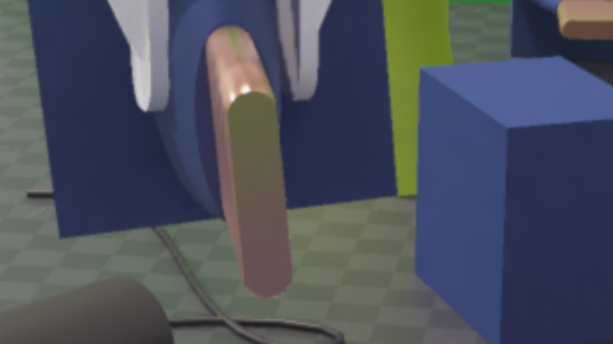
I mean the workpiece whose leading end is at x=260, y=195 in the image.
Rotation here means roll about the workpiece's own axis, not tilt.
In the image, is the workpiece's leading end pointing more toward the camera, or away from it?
Toward
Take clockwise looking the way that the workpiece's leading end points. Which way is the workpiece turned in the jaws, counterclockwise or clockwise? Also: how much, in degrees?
Clockwise, 6°
